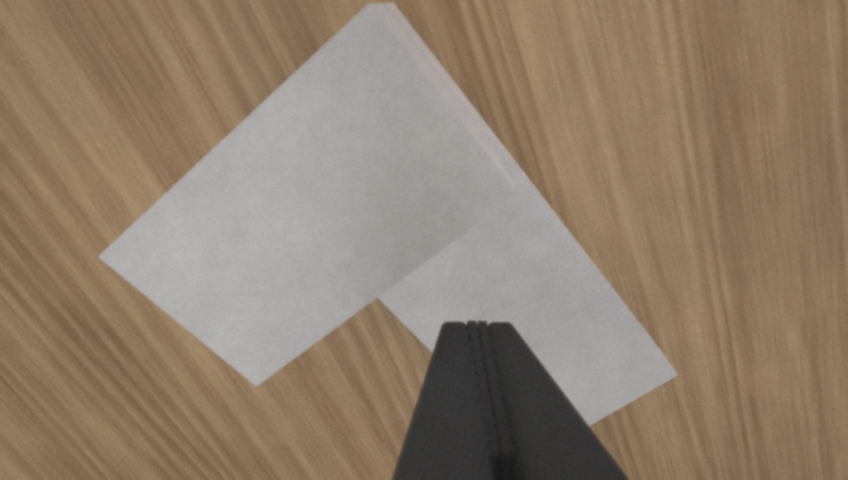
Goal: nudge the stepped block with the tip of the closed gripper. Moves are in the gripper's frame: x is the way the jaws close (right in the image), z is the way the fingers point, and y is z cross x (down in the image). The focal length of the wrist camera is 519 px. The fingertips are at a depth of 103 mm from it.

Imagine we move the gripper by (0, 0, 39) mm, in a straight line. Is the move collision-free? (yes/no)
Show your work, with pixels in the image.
Path of the gripper's tip: (474, 356) to (460, 266)
Height above the table: 60 mm to 21 mm
Nothing is in the way.
Answer: yes

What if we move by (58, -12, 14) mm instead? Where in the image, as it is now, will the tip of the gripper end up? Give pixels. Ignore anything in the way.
(740, 273)

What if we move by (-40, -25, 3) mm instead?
(261, 235)
